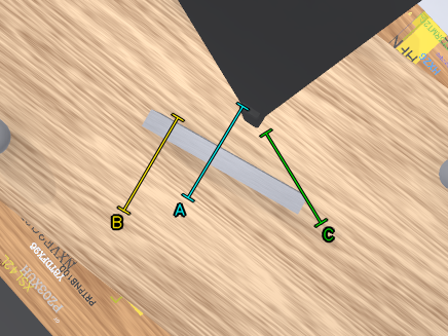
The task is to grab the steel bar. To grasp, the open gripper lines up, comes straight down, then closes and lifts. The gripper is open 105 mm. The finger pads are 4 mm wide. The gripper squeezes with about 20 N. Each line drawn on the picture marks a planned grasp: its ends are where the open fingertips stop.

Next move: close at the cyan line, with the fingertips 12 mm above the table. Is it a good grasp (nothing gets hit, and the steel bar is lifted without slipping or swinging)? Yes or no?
Yes
